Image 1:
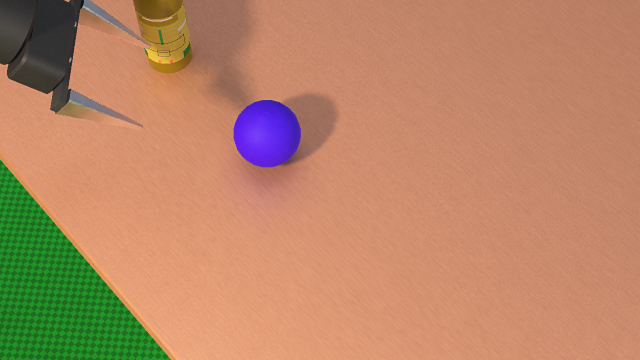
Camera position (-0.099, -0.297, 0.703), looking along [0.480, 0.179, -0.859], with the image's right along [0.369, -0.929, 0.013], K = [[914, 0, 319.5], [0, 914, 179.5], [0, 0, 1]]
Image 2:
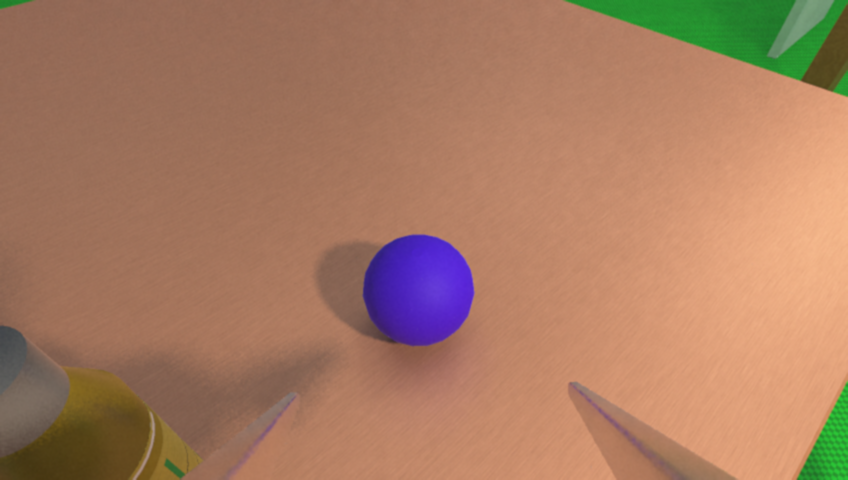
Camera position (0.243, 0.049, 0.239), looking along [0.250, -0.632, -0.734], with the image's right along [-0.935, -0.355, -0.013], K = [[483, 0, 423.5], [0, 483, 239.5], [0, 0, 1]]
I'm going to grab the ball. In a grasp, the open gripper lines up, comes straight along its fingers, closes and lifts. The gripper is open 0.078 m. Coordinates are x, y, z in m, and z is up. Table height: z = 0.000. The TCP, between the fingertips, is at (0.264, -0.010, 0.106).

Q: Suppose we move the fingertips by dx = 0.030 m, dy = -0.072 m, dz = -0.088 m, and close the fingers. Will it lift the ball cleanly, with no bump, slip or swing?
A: No.

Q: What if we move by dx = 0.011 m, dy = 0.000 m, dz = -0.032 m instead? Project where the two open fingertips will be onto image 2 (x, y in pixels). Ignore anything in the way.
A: (289, 428) and (515, 419)

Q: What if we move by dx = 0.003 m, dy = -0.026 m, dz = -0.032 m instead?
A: (345, 371) and (552, 363)

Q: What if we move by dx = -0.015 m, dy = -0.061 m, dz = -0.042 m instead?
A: (423, 324) and (606, 317)
